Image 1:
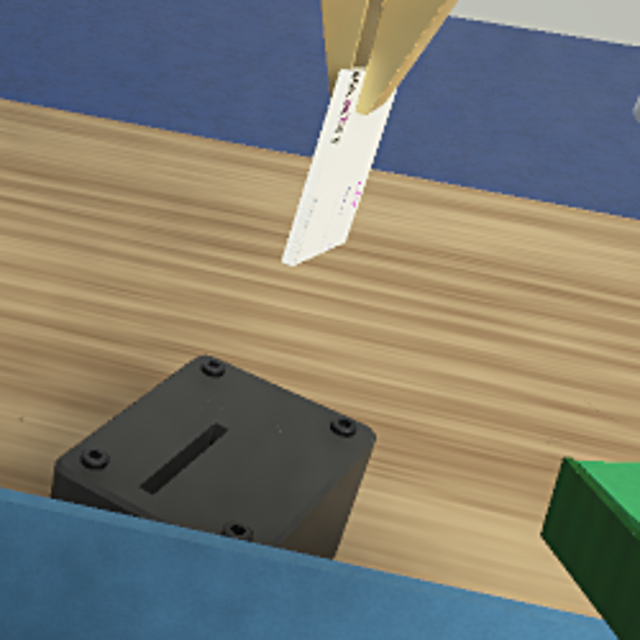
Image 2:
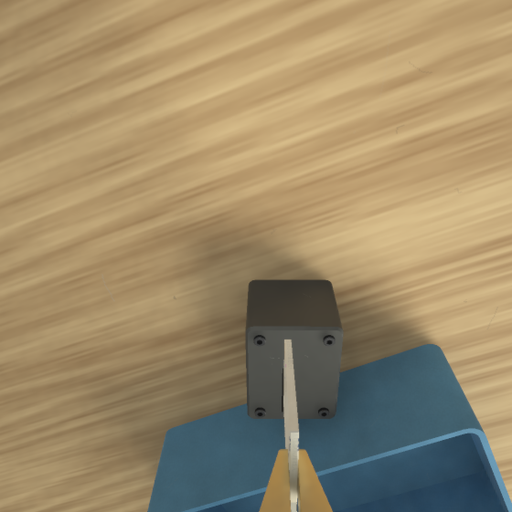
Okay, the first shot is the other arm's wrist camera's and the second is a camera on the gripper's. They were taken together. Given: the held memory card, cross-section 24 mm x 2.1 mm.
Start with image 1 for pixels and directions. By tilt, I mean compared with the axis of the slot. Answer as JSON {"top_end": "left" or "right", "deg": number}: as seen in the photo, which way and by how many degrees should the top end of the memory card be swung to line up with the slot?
{"top_end": "left", "deg": 2.6}
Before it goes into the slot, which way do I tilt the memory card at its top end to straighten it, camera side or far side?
Camera side
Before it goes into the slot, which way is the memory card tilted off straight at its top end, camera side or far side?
Far side
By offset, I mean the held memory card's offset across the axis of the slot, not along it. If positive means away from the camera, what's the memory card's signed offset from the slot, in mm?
+36.1 mm
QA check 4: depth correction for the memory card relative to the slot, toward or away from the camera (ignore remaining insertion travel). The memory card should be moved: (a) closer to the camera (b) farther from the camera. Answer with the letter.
a
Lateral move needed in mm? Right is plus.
-12.6 mm
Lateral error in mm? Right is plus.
12.6 mm
